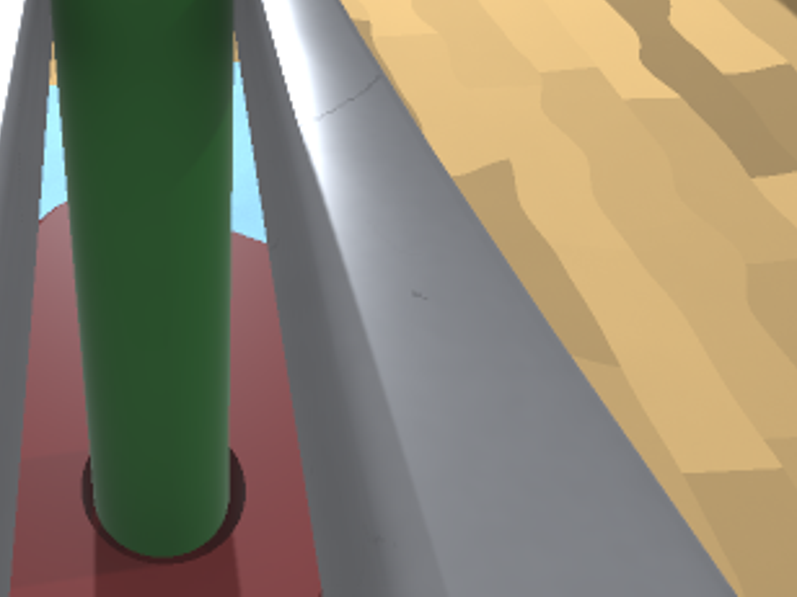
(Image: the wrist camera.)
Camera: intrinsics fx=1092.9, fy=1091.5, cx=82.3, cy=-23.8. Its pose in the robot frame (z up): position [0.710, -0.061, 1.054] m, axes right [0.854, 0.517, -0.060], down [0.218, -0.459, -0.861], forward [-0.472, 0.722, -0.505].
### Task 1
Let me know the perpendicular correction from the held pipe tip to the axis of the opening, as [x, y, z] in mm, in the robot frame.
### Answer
[-0.5, 1.4, 0.0]
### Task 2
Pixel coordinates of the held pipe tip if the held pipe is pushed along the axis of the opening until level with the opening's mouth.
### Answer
(160, 499)
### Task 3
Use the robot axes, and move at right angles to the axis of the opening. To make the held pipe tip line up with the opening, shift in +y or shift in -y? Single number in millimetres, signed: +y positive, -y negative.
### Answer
1.4
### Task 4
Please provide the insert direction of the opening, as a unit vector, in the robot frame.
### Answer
[0.00, 0.00, -1.00]
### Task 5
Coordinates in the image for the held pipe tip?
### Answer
(160, 492)
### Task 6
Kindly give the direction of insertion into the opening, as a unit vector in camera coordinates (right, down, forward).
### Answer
[0.06, 0.86, 0.50]
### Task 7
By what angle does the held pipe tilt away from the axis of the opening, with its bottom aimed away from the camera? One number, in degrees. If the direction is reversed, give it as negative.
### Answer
0
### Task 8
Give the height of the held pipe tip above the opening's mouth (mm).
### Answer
1.0 mm
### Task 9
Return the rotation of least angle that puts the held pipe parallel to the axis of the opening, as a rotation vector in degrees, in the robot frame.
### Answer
[0, 0, 0]
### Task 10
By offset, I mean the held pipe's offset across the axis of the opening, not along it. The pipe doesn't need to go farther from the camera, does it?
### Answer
Yes, it does.
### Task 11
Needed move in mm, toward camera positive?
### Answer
-1.4 mm
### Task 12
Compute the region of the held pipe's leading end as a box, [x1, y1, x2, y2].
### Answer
[94, 434, 228, 556]
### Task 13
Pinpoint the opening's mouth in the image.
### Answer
(163, 485)
